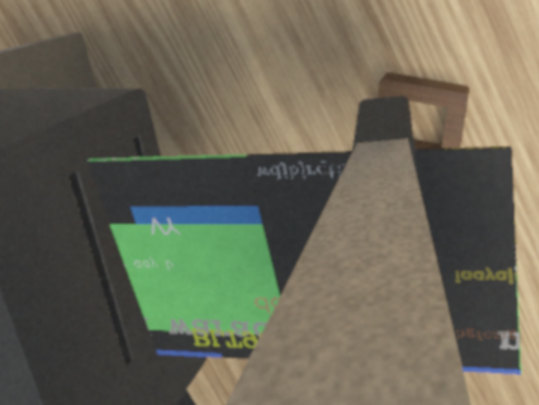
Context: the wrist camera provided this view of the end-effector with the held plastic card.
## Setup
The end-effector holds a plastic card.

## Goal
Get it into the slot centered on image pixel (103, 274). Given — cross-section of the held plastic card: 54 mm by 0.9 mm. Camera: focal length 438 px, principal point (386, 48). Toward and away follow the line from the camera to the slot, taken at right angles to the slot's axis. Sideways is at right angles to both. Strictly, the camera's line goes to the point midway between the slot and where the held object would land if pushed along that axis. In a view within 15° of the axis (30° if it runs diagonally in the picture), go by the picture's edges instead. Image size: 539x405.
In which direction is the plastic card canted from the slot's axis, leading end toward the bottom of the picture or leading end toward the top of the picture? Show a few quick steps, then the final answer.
Leading end at (125, 263)
50 mm back along its center line: (337, 267)
If it were straight, that would be at (330, 290)
The difference has a component of 24.6 px toward the top of the picture
At about 5.62 px/mm, that's 24.6 / 5.62 = 4.4 mm
Its back end leans asin(4.4 / 50) = 5° that way, so its leading end points toward the bottom of the picture
So: down

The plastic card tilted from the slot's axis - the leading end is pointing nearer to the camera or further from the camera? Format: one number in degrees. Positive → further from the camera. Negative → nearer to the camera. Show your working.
If it were straight, the plastic card would be seen about 48° from end-on
It's seen about 51° from end-on
Its back end leans 51 - 48 = 3° further from the camera, so its leading end points nearer to the camera
So: -3

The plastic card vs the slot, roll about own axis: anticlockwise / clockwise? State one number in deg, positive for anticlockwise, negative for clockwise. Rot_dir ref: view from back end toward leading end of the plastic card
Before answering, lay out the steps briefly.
Across its leading end, its midline runs from (89, 165) to (156, 348)
Matched to the slot, that would run from (95, 162) to (152, 353)
So it's rolled about 3° anticlockwise
So: 3

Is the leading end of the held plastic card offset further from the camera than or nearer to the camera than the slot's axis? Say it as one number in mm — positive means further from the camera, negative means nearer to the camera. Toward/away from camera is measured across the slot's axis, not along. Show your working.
Leading end at (125, 263), slot at (103, 274)
Gap along the axis ≈ 12.0 mm
Pushed straight in, it lands at (84, 258)
Its miss has a component of 24.2 px nearer to the camera
Scale that way ≈ 3.33 px/mm
Offset = 24.2 / 3.33 = 7.3 mm
So: -7.3
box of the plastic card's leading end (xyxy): [88, 164, 157, 349]
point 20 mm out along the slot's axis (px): (171, 284)
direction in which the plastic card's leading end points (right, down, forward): [-0.98, 0.07, 0.17]
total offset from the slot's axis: 7.8 mm
